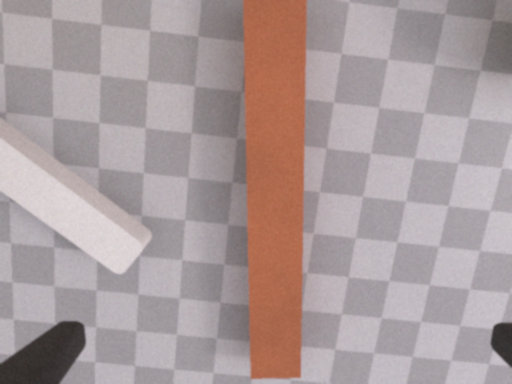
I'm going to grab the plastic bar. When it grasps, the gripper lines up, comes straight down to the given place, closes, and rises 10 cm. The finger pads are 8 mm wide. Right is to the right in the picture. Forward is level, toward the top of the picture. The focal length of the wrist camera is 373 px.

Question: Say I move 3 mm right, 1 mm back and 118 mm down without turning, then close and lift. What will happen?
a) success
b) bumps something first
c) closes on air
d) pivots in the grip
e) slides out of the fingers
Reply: a

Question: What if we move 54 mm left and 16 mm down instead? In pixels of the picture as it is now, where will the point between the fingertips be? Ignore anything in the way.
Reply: [103, 303]

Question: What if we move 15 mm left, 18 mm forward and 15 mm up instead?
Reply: [225, 300]
